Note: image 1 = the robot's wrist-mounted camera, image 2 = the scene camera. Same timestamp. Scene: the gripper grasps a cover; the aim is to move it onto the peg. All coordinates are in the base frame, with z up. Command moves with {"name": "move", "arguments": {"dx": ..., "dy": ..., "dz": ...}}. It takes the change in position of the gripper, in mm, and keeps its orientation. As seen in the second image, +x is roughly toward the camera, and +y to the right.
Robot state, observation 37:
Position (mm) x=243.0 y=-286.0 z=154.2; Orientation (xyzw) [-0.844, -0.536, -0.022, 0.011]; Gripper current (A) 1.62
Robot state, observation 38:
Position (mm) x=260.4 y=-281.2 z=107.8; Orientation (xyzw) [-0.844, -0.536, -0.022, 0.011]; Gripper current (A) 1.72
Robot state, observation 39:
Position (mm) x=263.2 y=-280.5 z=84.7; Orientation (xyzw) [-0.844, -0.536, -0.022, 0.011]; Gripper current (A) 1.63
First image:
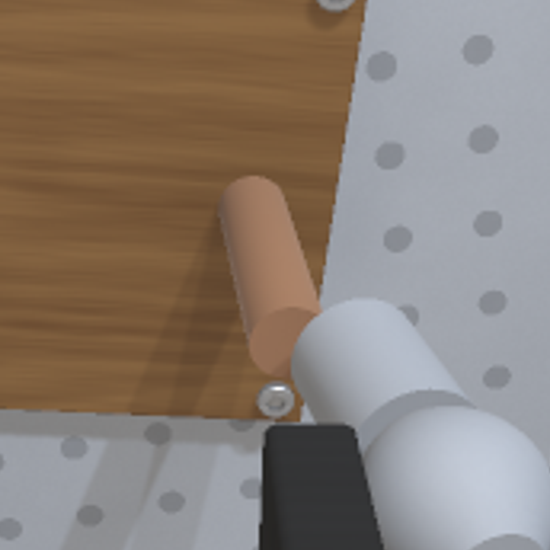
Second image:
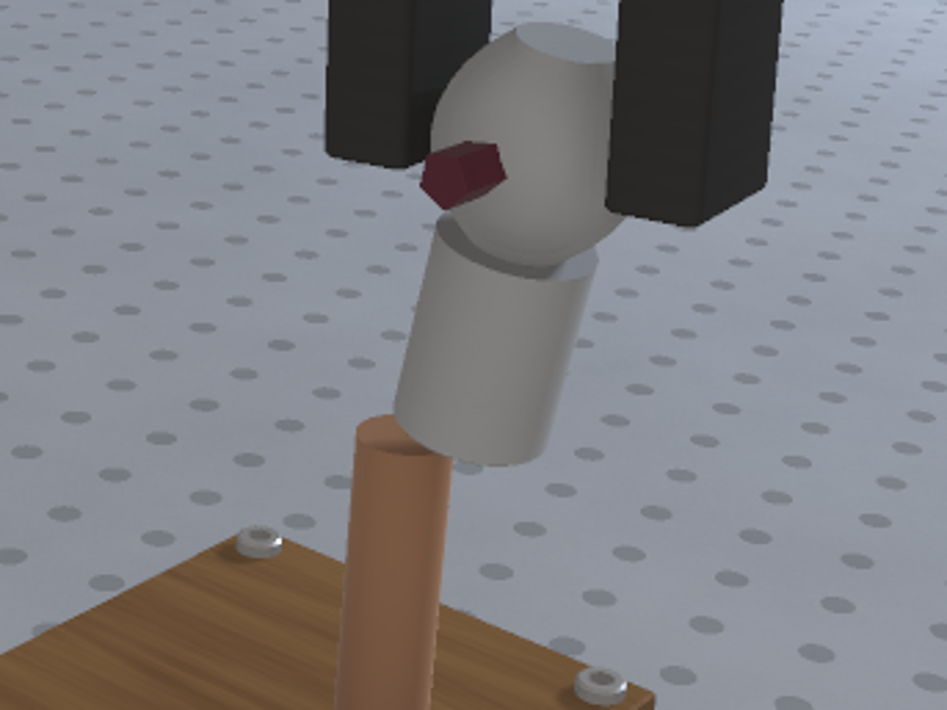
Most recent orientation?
[-0.844, -0.536, -0.022, 0.011]

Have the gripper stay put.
{"name": "move", "arguments": {"dx": 0.0, "dy": 0.0, "dz": 0.0}}
